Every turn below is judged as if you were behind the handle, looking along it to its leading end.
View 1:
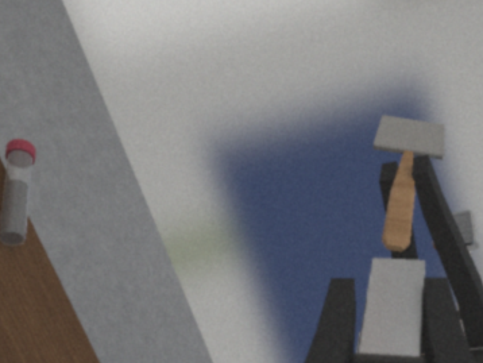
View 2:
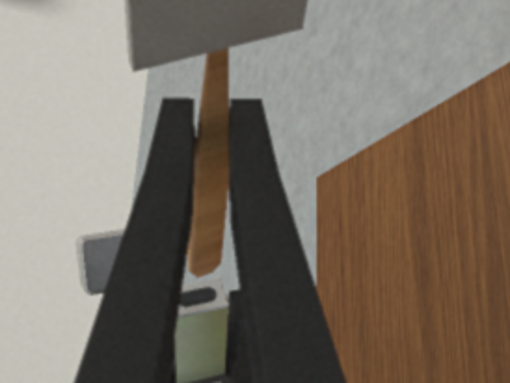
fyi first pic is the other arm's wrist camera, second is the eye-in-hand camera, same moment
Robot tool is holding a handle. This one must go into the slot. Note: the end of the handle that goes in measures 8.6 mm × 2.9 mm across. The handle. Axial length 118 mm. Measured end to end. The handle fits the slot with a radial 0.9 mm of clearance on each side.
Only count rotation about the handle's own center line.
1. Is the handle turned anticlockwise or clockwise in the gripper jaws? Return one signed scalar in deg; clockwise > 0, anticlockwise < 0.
-22
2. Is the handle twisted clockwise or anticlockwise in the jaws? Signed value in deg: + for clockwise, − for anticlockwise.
-22
